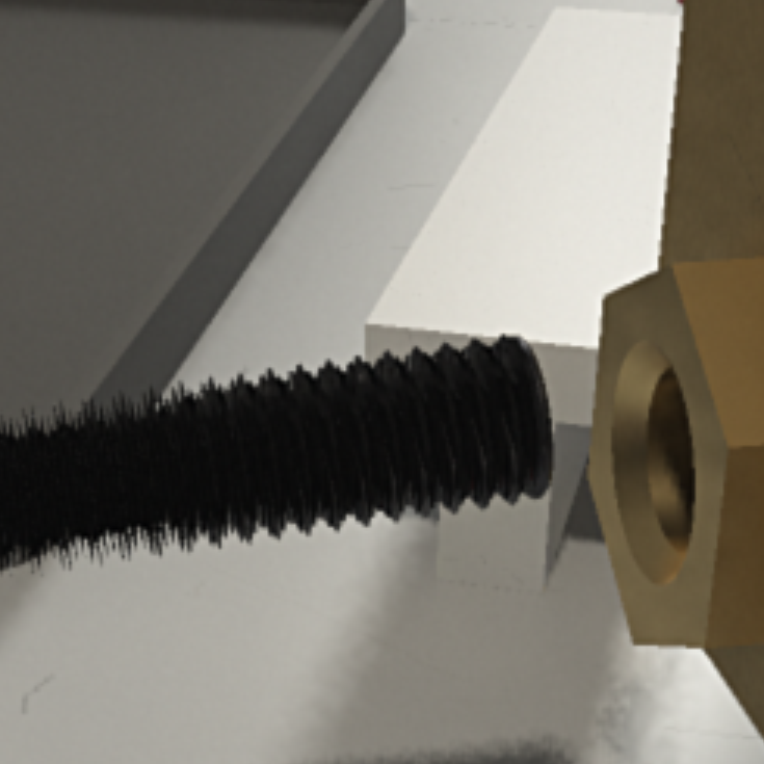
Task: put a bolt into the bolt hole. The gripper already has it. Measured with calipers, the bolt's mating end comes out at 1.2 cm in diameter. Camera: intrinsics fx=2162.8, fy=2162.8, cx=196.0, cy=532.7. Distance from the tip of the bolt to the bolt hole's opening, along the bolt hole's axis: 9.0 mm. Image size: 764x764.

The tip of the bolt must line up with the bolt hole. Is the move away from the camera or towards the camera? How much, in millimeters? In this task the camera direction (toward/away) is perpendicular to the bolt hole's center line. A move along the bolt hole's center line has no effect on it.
2 mm away

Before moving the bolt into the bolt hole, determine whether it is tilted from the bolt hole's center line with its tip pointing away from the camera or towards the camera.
Towards

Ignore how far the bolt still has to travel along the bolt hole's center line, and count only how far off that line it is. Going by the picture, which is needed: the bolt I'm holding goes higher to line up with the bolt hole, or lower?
lower

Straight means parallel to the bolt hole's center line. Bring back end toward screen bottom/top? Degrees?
Toward screen top, 4°

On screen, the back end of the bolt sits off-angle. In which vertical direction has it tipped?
Down
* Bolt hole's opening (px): (651, 463)
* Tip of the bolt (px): (531, 416)
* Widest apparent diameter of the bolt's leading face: 165 px
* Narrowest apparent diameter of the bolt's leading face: 39 px
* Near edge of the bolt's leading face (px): (551, 413)
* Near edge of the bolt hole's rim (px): (683, 461)
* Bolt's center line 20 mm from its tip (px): (247, 458)
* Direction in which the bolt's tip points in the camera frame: [0.99, -0.15, 0.08]
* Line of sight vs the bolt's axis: 76 deg
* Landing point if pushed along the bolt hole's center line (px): (656, 407)
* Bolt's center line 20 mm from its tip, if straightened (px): (246, 436)
